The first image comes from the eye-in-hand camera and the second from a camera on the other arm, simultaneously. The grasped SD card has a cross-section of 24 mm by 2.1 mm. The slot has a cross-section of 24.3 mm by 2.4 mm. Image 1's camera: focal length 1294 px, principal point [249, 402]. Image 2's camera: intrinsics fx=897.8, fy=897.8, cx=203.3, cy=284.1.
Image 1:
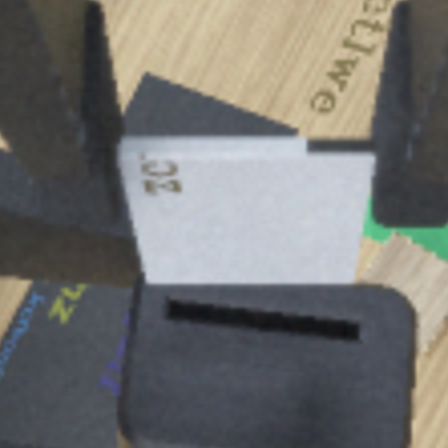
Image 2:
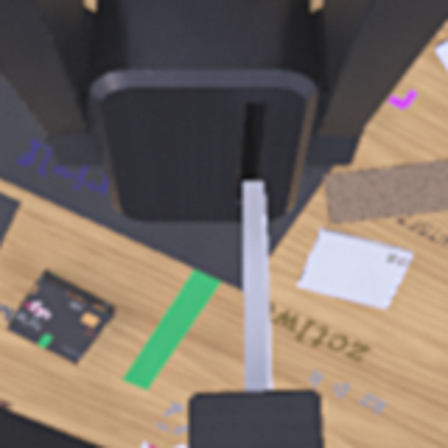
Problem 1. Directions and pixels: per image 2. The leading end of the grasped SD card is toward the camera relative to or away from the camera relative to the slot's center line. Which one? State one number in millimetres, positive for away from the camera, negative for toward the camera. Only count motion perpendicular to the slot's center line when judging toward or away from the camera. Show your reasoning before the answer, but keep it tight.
Image 2: leading end at [257, 235], slot at [251, 158]
Image 1: leading end at [250, 276], slot at [265, 318]
Let g be the gap along the axis, d the offset away from image 2's camera, and s the offset to the right in image 2
s ≈ 0.6 mm
In image 2 it looks 9.0 mm out along the axis: 0.87 g + 0.5 d = 9.0
In image 1 it looks -2.9 mm across the axis (right is positive): 0.98 d - 0.18 s = -2.9
Solving: g = 12.0 mm, d = -2.8 mm
So: -2.8
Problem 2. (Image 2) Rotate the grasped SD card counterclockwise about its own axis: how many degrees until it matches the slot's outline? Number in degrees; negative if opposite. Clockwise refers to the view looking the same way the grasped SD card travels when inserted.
-6
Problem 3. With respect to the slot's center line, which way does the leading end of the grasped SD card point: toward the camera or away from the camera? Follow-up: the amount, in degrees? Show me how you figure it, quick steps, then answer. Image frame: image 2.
If it were straight, the grasped SD card would be seen about 65° from end-on
It's seen about 60° from end-on
Its tail end leans 65 - 60 = 5° toward the camera, so its leading end points away from the camera
So: away, 5°
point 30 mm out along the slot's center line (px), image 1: [289, 217]
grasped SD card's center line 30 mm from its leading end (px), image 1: [246, 156]
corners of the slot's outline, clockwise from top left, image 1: [170, 297], [361, 320], [360, 338], [168, 315]
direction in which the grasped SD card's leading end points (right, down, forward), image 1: [0.01, 0.29, 0.96]
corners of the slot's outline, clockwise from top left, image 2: [245, 105], [267, 105], [255, 202], [238, 202]
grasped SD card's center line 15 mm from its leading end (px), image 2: [259, 353]
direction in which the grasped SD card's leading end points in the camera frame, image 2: [0.01, -0.89, 0.45]
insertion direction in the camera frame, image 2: [0.00, -0.93, 0.37]
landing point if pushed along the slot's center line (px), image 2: [255, 147]
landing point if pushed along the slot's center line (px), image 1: [243, 312]
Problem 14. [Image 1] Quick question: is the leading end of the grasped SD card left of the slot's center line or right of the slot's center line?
left
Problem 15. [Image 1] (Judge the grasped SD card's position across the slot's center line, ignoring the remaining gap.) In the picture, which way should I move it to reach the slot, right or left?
right
